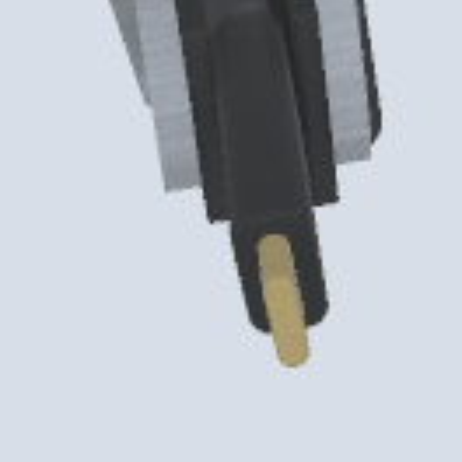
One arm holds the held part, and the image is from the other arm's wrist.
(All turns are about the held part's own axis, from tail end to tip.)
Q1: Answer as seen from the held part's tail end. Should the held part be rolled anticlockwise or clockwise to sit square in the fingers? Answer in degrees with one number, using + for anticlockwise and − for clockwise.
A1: 4
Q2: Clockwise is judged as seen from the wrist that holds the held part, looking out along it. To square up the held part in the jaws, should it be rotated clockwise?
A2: No
